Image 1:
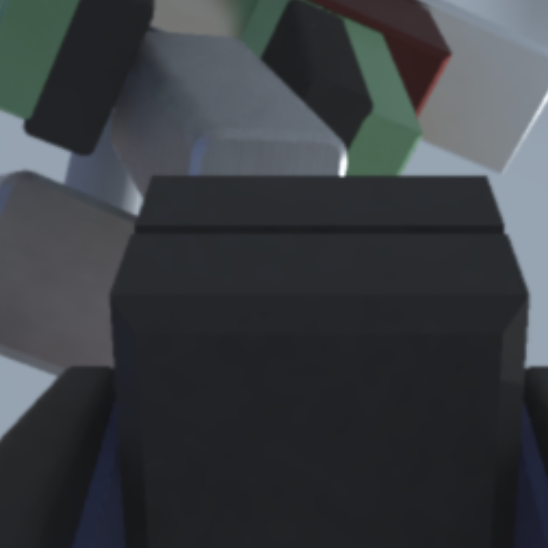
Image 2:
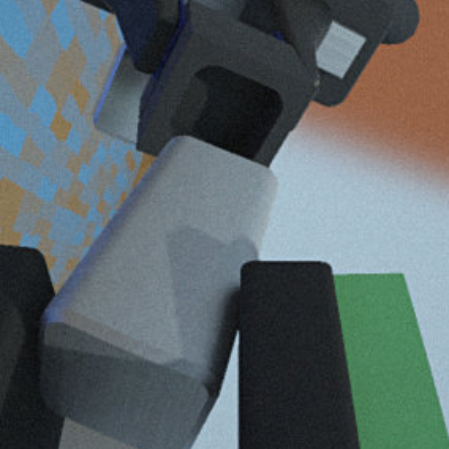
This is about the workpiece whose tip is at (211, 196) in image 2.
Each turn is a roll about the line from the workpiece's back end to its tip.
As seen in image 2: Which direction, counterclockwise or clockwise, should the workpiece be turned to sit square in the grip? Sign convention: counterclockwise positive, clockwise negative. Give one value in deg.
17

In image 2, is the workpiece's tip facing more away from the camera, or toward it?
away
